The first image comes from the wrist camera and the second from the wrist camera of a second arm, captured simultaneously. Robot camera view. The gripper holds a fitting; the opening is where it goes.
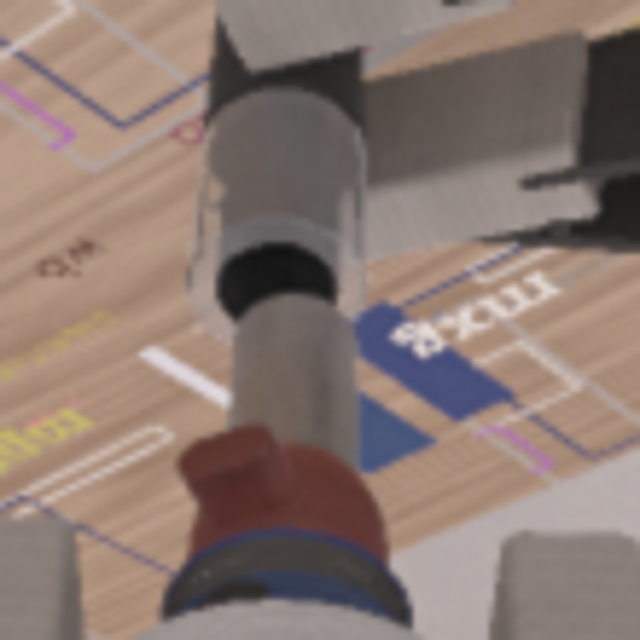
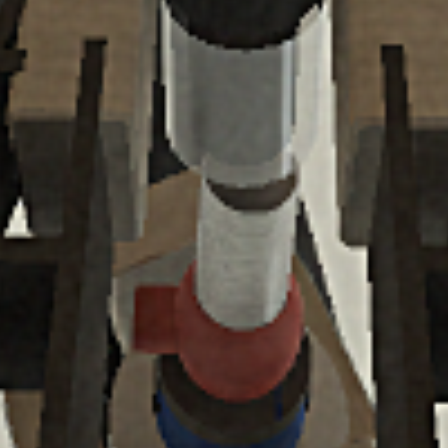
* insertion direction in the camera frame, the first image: [0.02, -0.58, 0.82]
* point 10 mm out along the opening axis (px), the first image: (273, 366)
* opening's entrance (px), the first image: (277, 290)
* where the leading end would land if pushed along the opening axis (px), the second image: (252, 131)
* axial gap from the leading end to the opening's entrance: 6.3 mm
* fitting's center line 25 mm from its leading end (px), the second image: (238, 314)
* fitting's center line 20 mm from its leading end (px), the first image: (290, 502)
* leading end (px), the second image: (251, 170)
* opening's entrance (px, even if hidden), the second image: (242, 119)
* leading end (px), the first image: (295, 341)
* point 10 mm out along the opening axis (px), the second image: (241, 180)
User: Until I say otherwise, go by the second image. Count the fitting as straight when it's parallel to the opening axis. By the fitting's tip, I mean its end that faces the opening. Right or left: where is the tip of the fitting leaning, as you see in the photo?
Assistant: right
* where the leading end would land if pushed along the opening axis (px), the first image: (296, 294)
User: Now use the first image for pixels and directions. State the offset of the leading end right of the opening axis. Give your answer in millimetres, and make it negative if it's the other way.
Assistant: 1.7
